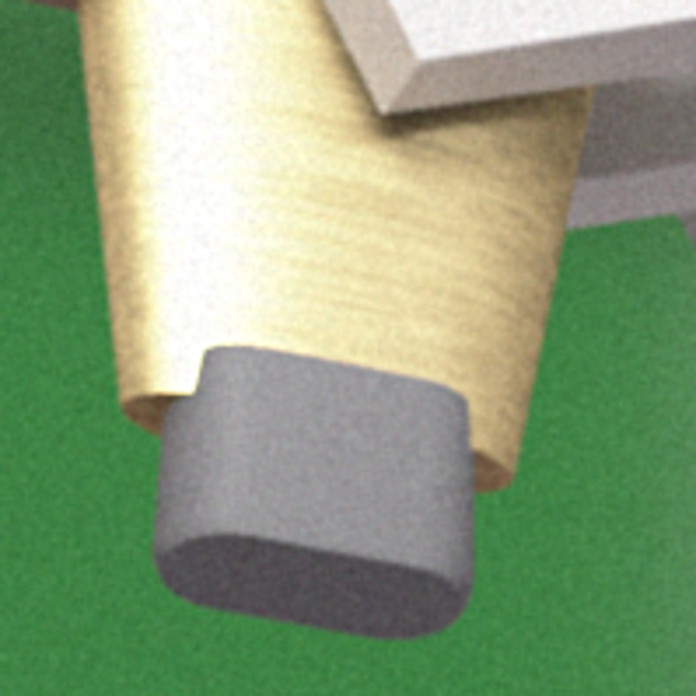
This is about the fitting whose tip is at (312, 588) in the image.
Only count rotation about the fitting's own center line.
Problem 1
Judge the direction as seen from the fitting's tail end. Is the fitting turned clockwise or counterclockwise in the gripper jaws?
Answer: Clockwise

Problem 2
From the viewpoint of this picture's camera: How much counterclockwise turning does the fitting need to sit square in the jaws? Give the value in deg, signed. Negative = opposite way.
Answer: -6
